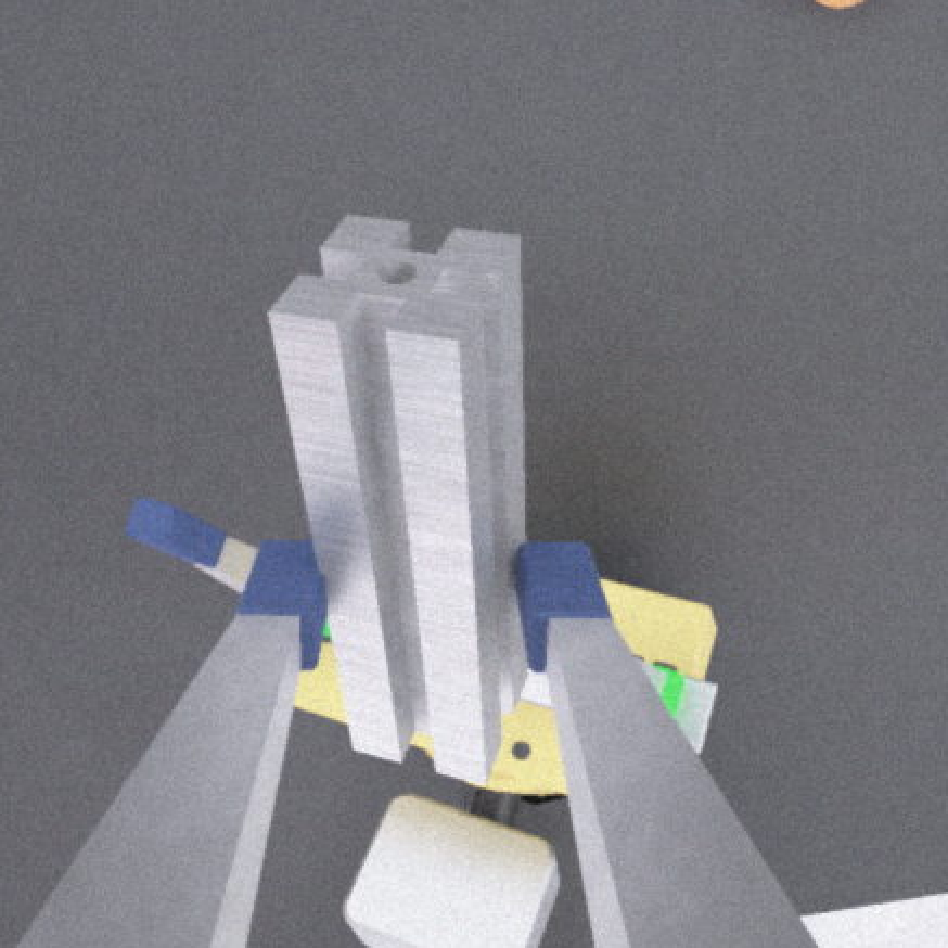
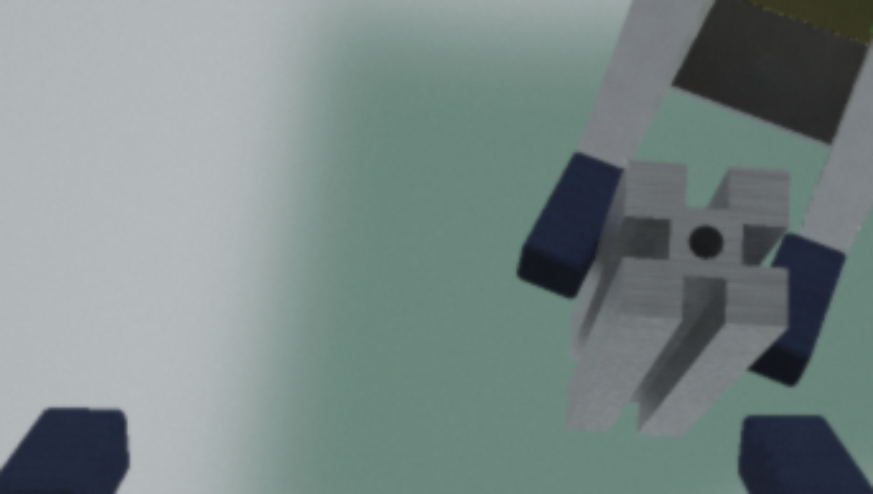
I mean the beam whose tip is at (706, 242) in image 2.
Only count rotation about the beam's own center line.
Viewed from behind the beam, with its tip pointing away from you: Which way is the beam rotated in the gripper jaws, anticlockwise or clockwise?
Clockwise

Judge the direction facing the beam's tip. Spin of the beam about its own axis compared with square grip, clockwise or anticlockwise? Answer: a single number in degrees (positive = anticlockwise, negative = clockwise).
20.0
